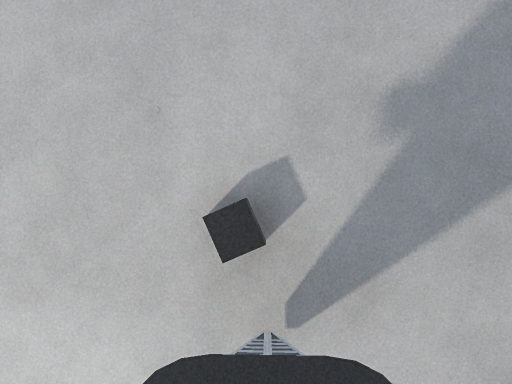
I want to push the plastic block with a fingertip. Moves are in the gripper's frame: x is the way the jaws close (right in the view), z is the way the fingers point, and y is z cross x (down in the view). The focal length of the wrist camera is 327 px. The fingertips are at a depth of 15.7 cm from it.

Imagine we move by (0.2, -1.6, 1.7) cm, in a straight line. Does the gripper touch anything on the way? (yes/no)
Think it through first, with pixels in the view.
Path of the gripper's tip: (267, 344) to (272, 299)
Height above the table: 0.7 cm to -1.0 cm
After 1.0 cm, a finger hits the table at (272, 310).
Answer: yes
